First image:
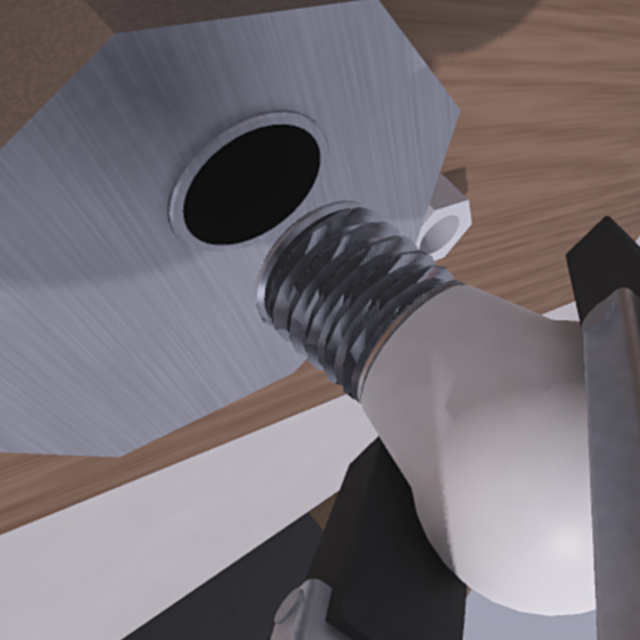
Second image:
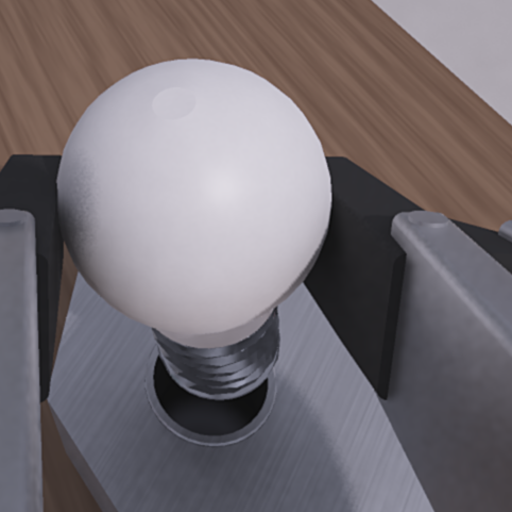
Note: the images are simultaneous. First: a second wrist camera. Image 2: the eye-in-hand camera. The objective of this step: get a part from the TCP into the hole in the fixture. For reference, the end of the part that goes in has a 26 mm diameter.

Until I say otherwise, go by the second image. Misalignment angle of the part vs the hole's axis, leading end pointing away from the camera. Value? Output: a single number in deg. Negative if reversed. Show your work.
Leading end at [218, 342]
50 mm back along its center line: [193, 207]
If it were straight, that would be at [232, 202]
The difference has a component of 7.3 px towards the camera
At about 5.05 px/mm, that's 7.3 / 5.05 = 1.4 mm
Its rear end leans asin(1.4 / 50) = 2° that way, so its leading end points away from the camera
Final answer: 2

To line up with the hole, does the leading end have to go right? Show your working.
Leading end at [218, 342], hole at [210, 377]
Gap along the axis ≈ 18.7 mm
Pushed straight in, it lands at [215, 378]
Its miss has a component of 5.0 px right
Scale that way ≈ 4.34 px/mm
Offset = 5.0 / 4.34 = 1.2 mm
Final answer: no

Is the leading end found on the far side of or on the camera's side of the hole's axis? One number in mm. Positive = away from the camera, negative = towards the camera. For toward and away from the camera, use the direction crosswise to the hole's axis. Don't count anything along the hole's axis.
-0.1

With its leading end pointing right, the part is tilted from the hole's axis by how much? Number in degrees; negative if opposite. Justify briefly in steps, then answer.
Leading end at [218, 342]
50 mm back along its center line: [193, 207]
If it were straight, that would be at [232, 202]
The difference has a component of 38.0 px left
At about 6.31 px/mm, that's 38.0 / 6.31 = 6.0 mm
Its rear end leans asin(6.0 / 50) = 7° that way, so its leading end points right
Final answer: 7
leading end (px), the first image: [315, 261]
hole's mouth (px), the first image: [255, 187]
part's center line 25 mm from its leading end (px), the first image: [420, 349]
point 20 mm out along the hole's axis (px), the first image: [324, 262]
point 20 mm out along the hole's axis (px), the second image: [213, 338]
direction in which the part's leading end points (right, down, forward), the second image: [0.18, 0.64, 0.75]
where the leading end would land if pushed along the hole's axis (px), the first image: [250, 191]

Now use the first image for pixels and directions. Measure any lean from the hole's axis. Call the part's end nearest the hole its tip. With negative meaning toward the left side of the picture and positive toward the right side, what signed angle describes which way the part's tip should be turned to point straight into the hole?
+6°

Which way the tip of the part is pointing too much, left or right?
It points too much to the left.
